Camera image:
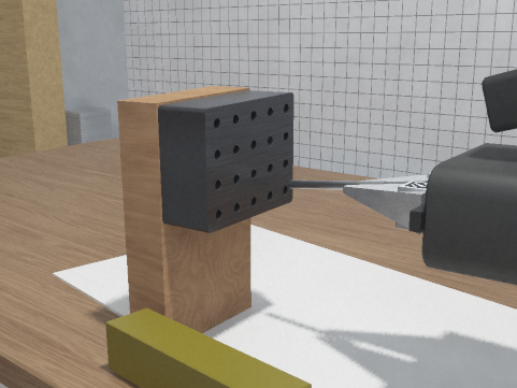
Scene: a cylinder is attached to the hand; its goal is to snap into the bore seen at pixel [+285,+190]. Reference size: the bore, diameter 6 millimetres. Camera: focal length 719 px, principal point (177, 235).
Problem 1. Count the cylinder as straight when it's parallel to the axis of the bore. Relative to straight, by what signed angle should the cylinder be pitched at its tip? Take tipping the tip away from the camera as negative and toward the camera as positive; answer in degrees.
+8°

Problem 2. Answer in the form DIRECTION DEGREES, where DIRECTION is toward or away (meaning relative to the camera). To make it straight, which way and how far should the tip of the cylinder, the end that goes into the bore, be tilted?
toward 8

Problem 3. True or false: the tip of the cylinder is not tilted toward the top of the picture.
True

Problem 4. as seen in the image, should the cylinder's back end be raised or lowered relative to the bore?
it should be lowered.

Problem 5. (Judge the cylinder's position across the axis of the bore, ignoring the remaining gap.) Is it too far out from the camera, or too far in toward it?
Too far in toward the camera, 11.6 mm.

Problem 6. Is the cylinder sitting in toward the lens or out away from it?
in

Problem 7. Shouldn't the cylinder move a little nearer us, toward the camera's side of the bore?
No

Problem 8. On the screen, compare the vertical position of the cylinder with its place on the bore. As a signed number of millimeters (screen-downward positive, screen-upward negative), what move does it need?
+4.3 mm

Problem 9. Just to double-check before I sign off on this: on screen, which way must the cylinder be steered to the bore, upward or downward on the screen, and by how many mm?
Downward, 4.3 mm
